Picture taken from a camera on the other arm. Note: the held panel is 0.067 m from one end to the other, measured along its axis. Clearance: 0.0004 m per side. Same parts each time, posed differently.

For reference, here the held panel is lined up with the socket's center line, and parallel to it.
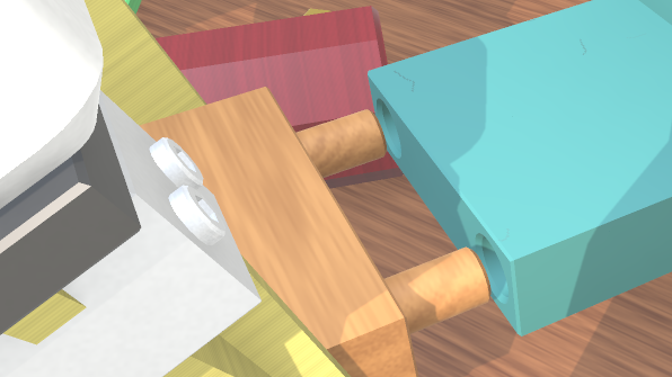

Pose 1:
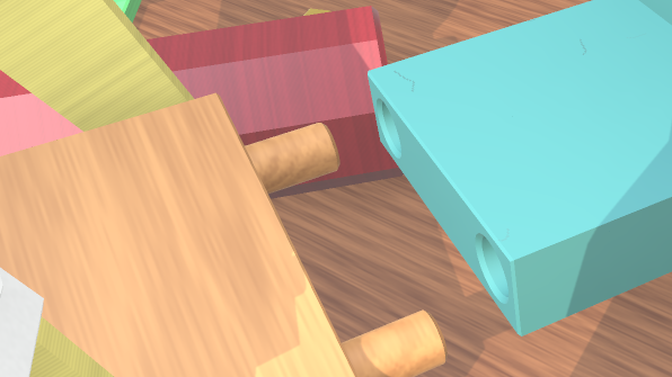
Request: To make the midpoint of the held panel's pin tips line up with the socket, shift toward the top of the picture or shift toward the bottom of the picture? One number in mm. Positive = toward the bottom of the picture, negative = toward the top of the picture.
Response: -3.1
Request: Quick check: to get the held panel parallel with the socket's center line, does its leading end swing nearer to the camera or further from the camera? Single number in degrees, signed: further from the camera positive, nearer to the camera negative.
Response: -2
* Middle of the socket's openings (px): (435, 192)

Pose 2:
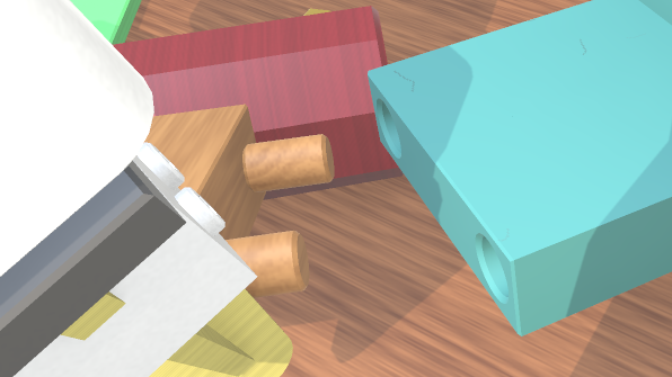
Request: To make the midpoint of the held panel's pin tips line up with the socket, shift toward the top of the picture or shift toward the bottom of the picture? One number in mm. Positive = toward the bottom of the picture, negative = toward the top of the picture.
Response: 4.6
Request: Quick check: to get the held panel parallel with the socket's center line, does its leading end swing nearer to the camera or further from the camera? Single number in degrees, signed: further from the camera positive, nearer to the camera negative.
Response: 17
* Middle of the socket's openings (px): (435, 192)

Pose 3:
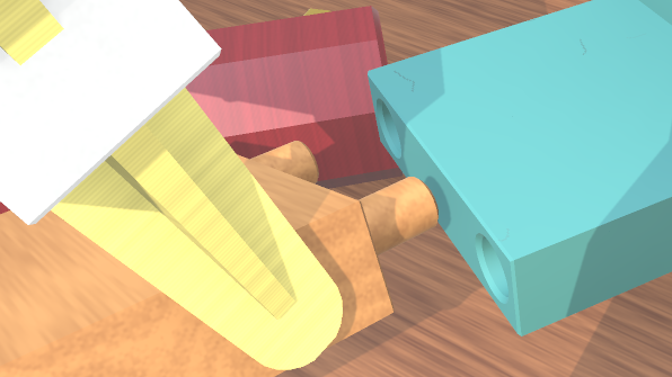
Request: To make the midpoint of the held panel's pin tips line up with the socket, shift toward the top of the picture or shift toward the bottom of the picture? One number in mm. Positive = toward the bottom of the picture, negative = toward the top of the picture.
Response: 5.9
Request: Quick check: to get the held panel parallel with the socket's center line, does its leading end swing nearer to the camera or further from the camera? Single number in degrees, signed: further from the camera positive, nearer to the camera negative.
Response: -12
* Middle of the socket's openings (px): (435, 192)
